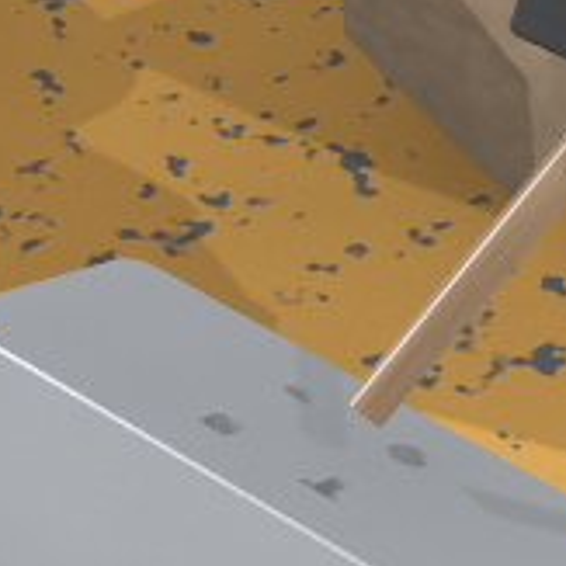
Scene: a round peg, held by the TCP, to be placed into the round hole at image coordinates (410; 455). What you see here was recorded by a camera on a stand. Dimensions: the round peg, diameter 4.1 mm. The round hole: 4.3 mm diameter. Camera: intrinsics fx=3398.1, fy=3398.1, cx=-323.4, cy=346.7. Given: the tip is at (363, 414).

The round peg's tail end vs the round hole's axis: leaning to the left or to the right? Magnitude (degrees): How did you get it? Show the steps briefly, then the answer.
Tip at (363, 414)
20 mm back along its center line: (501, 247)
If it were straight, that would be at (419, 223)
The difference has a component of 85.2 px to the right
At about 11.1 px/mm, that's 85.2 / 11.1 = 7.7 mm
Its tail end leans asin(7.7 / 20) = 23° that way, so its tip points to the left
Final answer: right, 23 degrees
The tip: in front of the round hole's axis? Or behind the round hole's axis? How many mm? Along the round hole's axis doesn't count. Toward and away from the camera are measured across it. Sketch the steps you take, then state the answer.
Tip at (363, 414), round hole at (410, 455)
Gap along the axis ≈ 4.8 mm
Pushed straight in, it lands at (350, 458)
Its miss has a component of 19.7 px toward the viewer
Scale that way ≈ 4.53 px/mm
Offset = 19.7 / 4.53 = 4.3 mm
Final answer: in front, 4.3 mm
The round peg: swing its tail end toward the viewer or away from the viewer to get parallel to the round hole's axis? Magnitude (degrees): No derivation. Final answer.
toward, 21 degrees
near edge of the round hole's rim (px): (407, 465)
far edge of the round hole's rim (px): (412, 446)
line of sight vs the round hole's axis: 65 degrees
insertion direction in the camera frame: [-0.17, 0.88, 0.45]
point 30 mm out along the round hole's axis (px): (496, 171)
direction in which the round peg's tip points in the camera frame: [-0.61, 0.78, 0.17]
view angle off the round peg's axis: 86 degrees
